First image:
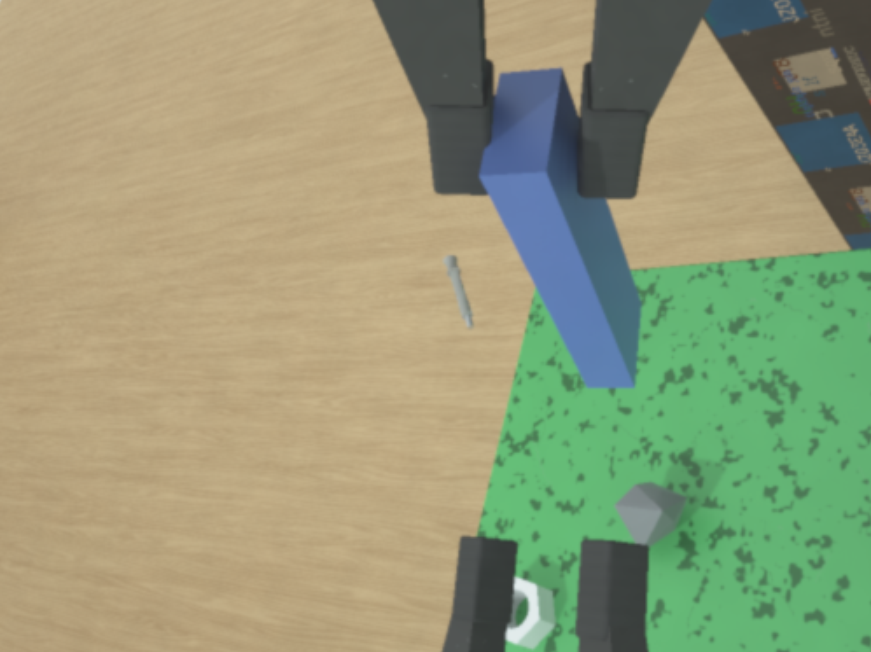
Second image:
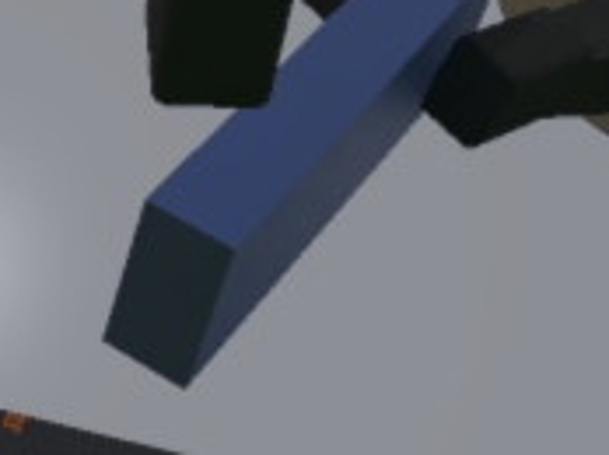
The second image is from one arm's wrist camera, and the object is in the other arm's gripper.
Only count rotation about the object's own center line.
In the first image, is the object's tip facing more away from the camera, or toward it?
Away

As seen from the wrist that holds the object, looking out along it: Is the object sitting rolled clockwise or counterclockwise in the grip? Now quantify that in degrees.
Clockwise, 6°

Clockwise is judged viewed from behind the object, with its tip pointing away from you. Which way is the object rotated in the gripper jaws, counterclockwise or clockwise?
Clockwise
